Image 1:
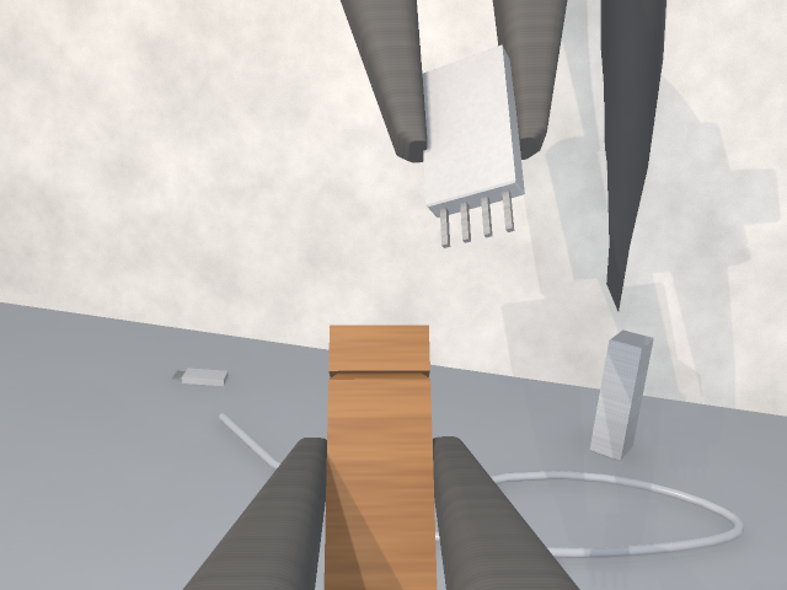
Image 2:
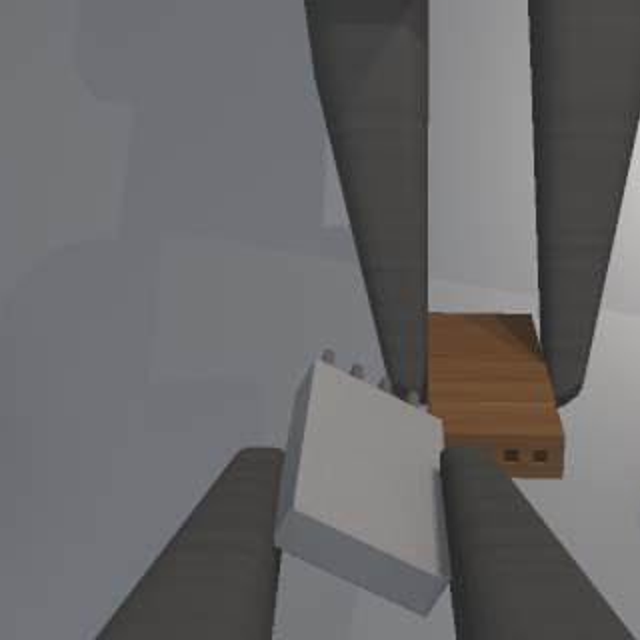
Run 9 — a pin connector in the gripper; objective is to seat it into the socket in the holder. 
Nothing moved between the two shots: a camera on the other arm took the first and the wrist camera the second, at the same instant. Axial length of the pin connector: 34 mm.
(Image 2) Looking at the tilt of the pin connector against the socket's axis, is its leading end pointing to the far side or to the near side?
near side
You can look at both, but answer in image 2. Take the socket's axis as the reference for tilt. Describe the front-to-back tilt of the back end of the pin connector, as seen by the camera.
Leaning away from the camera
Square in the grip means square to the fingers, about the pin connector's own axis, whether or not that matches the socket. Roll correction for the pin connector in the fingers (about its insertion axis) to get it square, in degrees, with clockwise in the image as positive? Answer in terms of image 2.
-28°
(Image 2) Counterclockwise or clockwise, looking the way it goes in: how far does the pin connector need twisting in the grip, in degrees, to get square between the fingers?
counterclockwise, 28 degrees
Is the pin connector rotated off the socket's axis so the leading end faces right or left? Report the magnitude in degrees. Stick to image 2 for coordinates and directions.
0°
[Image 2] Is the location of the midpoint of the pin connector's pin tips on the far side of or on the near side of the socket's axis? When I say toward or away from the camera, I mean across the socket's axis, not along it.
near side
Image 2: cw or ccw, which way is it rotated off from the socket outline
cw
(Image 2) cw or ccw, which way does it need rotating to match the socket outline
ccw
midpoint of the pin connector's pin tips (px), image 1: (477, 238)
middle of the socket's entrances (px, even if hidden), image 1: (379, 330)
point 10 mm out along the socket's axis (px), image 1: (379, 275)
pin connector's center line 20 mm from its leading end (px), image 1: (469, 132)
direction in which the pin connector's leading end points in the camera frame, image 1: [0.01, 0.91, -0.42]
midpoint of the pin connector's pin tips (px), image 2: (371, 375)
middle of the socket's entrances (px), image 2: (497, 456)
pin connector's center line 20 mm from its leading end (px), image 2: (365, 473)
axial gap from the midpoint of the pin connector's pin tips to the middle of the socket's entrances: 9.9 mm
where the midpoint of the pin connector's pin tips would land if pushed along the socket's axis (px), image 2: (373, 341)
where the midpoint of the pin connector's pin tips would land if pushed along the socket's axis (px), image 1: (480, 297)
